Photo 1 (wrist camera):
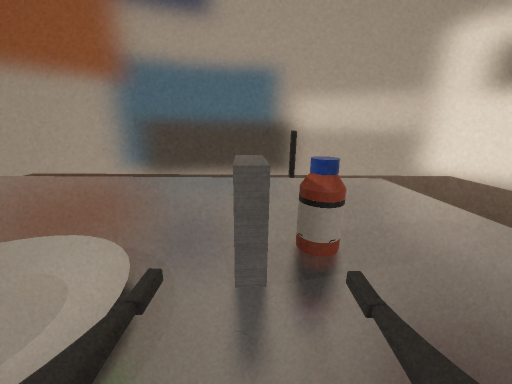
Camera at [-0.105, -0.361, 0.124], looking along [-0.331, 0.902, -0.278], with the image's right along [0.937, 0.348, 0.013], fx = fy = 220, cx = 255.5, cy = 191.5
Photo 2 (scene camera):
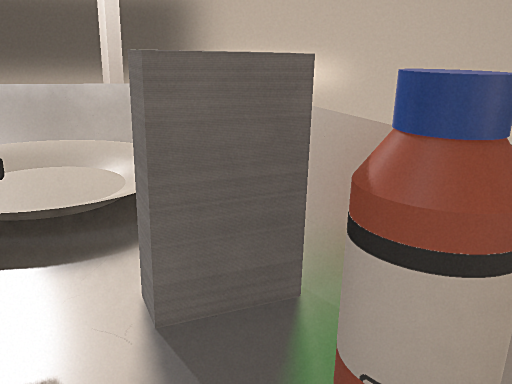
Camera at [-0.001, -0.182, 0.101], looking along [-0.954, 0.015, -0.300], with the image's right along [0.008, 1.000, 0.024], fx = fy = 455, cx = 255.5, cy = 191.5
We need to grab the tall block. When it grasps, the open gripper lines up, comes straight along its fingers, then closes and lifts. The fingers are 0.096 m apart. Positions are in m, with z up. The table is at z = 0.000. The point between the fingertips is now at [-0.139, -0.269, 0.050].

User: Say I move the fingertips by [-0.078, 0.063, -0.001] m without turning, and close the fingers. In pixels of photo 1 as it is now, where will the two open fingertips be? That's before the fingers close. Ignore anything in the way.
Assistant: [145, 213] and [251, 215]

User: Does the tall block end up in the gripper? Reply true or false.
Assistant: false

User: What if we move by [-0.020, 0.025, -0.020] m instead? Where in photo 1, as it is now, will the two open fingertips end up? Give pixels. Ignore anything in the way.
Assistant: [169, 270] and [310, 272]

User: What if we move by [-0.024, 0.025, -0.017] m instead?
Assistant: [163, 266] and [304, 268]

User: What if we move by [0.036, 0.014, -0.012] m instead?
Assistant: [237, 293] and [414, 295]

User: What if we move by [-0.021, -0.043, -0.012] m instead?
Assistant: [45, 352] and [286, 355]
